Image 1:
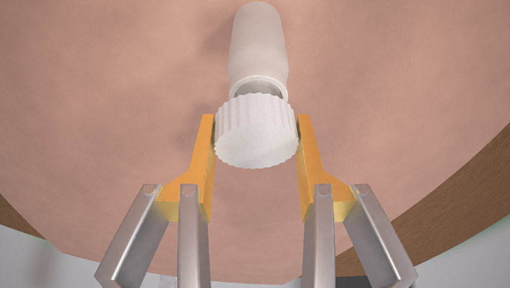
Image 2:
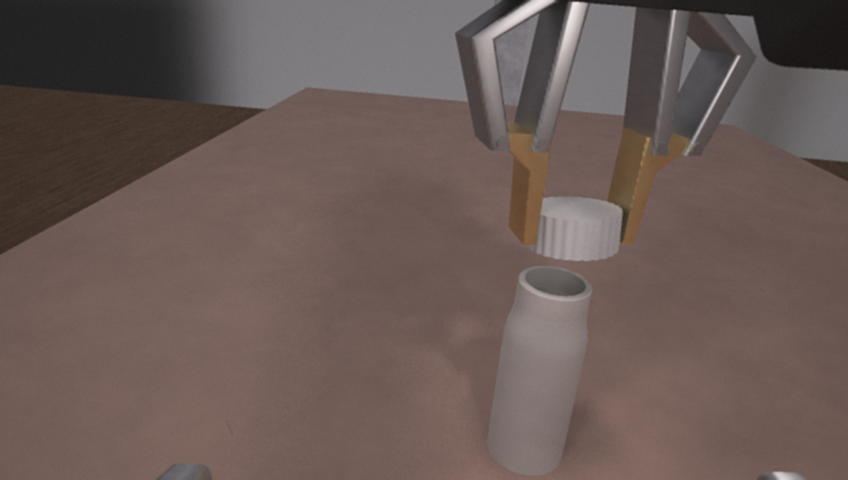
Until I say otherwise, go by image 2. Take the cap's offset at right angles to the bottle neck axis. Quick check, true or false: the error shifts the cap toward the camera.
True
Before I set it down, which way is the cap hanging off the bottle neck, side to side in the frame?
Right
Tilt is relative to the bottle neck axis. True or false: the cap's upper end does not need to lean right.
false
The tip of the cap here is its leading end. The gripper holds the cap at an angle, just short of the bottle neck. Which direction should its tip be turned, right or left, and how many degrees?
Left, 6 degrees
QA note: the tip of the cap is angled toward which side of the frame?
Right
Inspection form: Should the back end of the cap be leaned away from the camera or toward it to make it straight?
The back end should be leaned 4° toward the camera.
